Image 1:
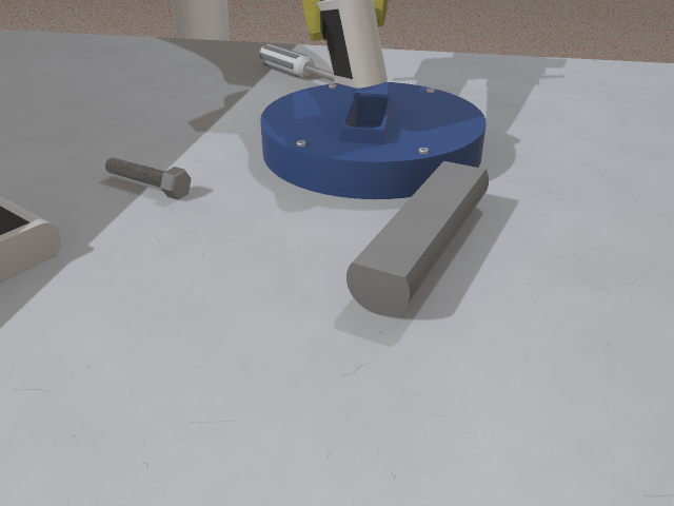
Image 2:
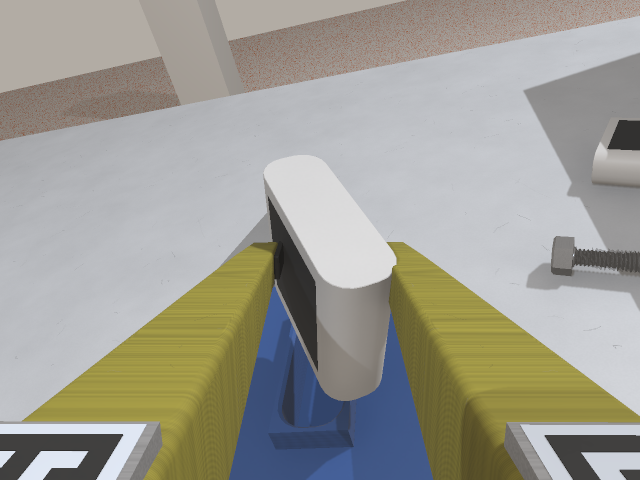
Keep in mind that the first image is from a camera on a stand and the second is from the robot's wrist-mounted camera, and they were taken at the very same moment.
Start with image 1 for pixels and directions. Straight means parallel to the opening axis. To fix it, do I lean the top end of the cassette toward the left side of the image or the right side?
Right side

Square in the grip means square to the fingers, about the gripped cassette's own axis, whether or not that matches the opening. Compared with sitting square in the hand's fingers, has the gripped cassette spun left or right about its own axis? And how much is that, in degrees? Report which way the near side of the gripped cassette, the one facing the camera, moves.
23 degrees right

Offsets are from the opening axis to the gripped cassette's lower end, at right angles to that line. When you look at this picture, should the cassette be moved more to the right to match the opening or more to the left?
right

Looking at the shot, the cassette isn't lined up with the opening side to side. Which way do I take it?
Right

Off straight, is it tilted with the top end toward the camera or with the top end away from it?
Top away

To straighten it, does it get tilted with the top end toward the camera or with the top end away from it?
Top toward

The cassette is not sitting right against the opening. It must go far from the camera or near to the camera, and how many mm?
Near to the camera, by 4.1 mm.

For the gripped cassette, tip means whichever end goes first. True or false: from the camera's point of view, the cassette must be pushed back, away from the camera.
False

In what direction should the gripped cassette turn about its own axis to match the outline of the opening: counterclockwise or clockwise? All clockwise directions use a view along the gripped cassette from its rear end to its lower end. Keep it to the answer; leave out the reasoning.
Clockwise

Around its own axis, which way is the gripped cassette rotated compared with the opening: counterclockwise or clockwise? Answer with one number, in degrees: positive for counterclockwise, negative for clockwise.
28
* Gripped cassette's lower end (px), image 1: x=359, y=81
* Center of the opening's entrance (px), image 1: x=368, y=109
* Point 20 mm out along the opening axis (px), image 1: x=369, y=77
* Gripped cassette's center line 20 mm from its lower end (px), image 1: x=353, y=47
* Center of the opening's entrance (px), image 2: x=318, y=352
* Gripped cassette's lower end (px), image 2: x=323, y=325
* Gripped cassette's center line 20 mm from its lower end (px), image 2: x=323, y=284
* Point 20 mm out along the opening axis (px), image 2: x=304, y=312
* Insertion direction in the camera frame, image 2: [0.23, 0.81, 0.54]
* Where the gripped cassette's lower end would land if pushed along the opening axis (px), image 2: x=334, y=358
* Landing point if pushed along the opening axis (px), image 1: x=359, y=107

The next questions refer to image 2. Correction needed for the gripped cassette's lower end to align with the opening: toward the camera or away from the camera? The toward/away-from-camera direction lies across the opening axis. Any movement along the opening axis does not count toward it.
Away
